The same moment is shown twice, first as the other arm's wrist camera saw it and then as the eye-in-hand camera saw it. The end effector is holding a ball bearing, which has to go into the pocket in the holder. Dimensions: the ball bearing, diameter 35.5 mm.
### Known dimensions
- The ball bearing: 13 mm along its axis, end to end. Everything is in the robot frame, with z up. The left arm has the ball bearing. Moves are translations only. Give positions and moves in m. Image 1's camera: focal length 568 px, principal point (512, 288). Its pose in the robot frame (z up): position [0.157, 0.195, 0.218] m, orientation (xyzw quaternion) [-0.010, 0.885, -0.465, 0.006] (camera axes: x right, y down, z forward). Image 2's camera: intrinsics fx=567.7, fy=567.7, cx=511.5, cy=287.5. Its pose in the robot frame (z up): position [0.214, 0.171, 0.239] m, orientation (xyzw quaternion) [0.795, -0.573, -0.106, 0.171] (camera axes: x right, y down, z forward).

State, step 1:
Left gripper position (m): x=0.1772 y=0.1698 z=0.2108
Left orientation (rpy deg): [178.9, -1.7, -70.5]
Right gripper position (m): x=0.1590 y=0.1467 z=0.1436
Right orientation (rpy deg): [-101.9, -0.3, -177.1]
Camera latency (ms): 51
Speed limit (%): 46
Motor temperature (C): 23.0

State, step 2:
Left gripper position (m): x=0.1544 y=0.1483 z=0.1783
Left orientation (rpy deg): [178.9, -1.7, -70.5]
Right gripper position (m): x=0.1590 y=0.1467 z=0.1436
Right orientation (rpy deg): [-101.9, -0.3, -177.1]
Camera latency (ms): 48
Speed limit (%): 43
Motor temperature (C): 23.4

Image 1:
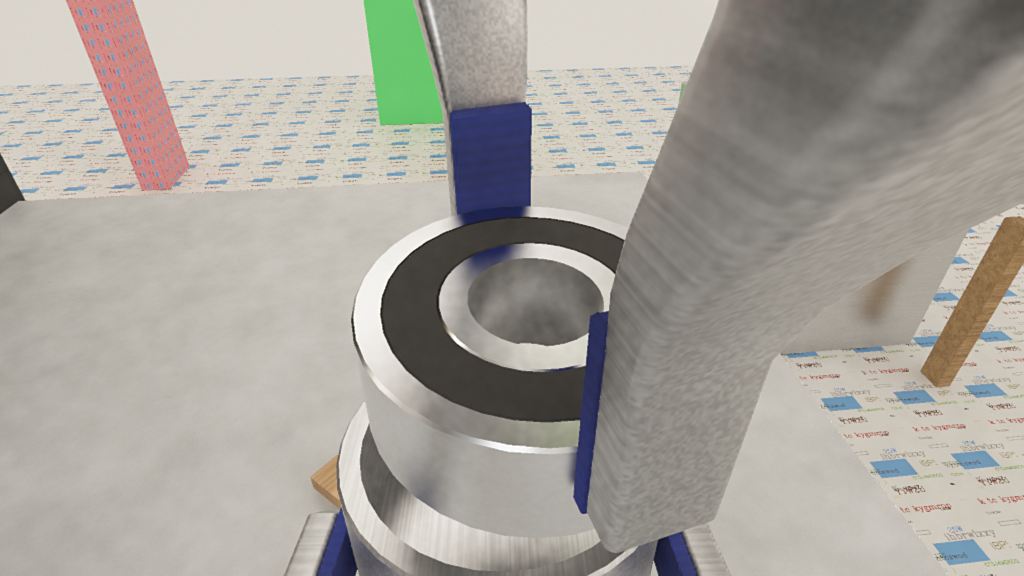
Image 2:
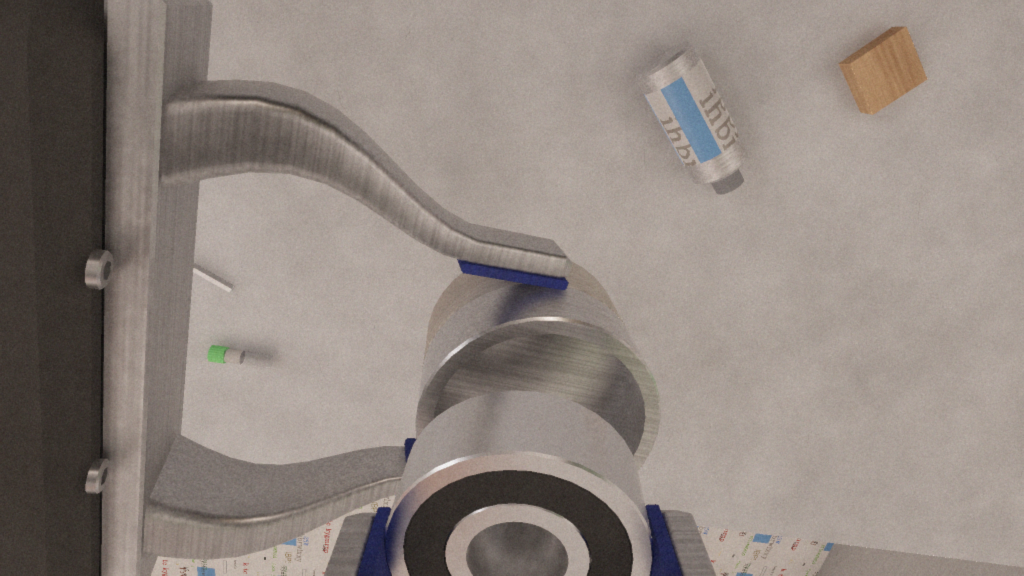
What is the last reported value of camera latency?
48 ms

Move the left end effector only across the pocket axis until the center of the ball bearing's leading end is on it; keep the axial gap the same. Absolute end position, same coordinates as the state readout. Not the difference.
x=0.1575 y=0.1449 z=0.1781
